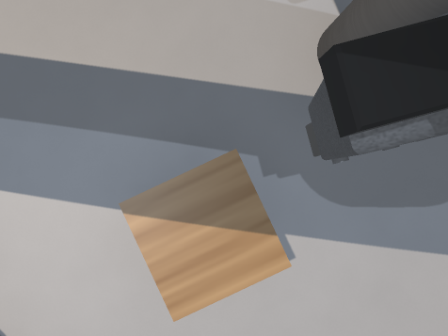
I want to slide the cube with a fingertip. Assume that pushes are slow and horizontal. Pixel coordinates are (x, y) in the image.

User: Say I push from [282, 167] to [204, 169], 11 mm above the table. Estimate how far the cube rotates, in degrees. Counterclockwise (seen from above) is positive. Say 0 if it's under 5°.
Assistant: 34

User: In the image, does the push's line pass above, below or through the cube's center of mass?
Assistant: Above it

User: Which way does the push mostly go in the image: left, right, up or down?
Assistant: left
